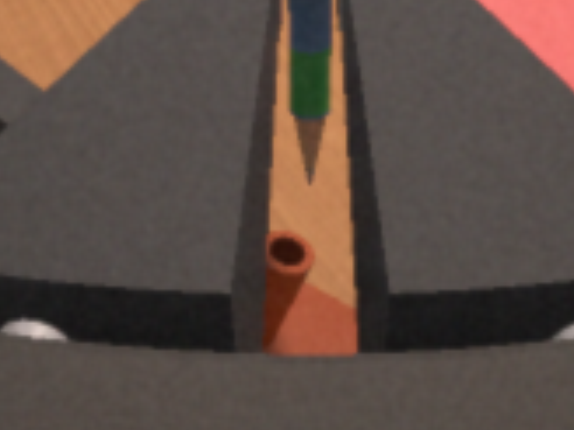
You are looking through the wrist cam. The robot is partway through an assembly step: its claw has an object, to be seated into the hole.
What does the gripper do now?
Swing the object's tail end 17 degrees right, pivoting on its leading end. Move the object 0.0016 m right. Then push it straight in.
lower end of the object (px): [310, 183]
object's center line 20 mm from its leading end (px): [310, 113]
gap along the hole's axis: 0.0255 m
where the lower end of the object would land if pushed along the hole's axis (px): [281, 249]
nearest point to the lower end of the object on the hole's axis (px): [316, 185]
